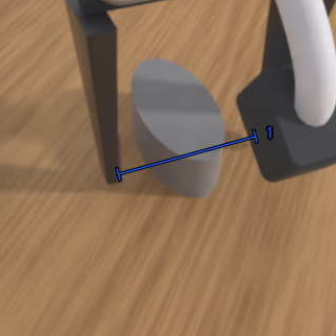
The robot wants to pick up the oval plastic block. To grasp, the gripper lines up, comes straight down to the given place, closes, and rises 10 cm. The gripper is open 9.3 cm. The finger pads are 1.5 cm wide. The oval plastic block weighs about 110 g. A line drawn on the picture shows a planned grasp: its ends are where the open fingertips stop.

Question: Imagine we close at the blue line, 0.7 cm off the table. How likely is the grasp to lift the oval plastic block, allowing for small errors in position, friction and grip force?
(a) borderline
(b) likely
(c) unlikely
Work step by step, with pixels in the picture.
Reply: Open fingertips: [118, 174] and [255, 136]
Way in: clear.
The fingers overlap it by 2.5 cm from their tips.
Width at the pads: 4.5 cm
Once gripped, the pads press on it about 10° from head-on.
Weight: about 110 g
Center of mass: [174, 123], 2.1 cm horizontally from the middle of where it's gripped
The pads can hold that.
Answer: b
